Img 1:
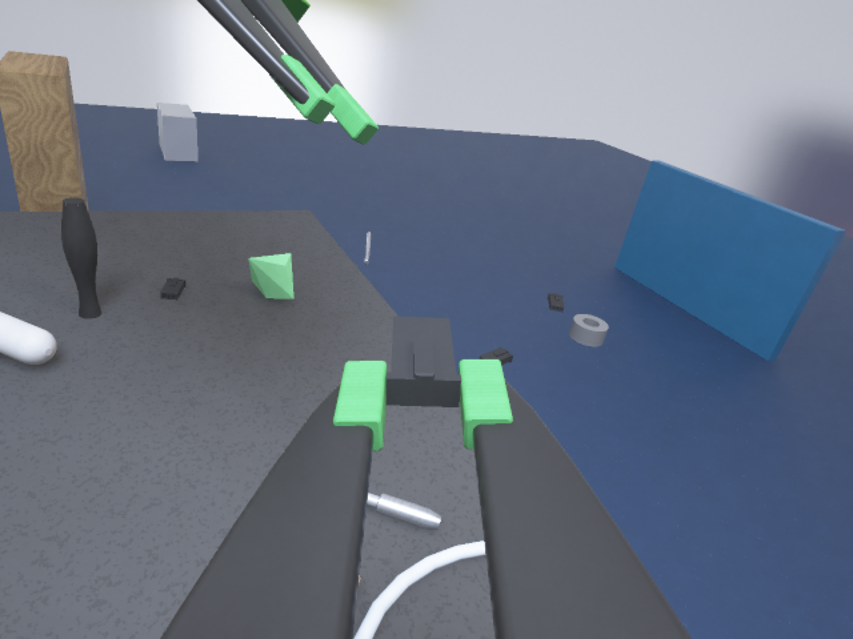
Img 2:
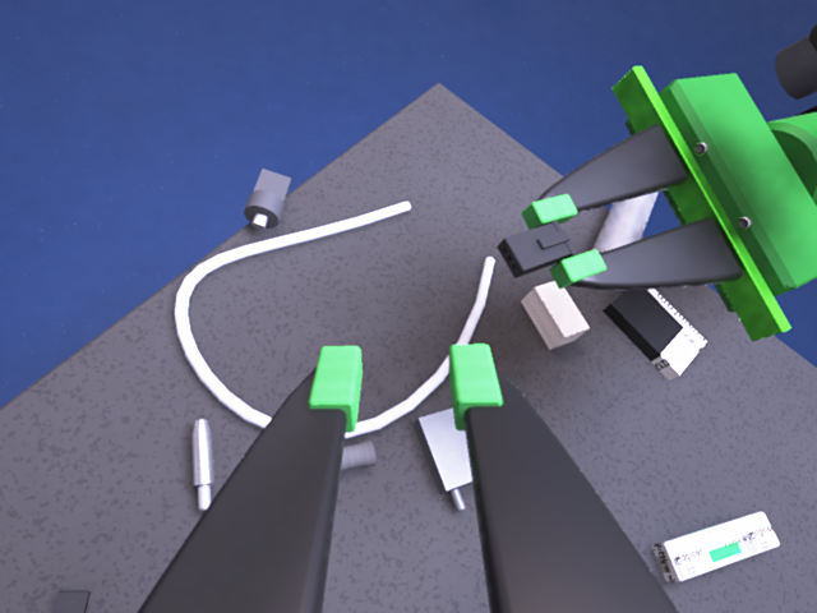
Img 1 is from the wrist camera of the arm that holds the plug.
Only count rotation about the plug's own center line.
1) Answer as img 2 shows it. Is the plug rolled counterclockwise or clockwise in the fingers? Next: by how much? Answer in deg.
4° counterclockwise

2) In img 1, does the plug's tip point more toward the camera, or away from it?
Away

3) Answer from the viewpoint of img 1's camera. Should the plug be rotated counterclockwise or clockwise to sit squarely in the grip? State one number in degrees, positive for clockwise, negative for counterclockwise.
-4

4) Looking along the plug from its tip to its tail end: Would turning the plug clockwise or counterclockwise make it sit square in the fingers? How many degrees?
4° clockwise
